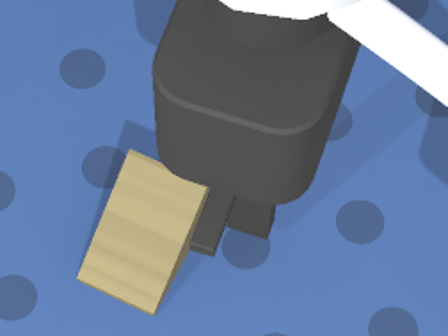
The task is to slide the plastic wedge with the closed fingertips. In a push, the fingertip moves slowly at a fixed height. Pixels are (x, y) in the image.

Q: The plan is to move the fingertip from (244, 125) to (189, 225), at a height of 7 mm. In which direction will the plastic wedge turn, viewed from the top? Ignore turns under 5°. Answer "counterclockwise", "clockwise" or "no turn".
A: clockwise
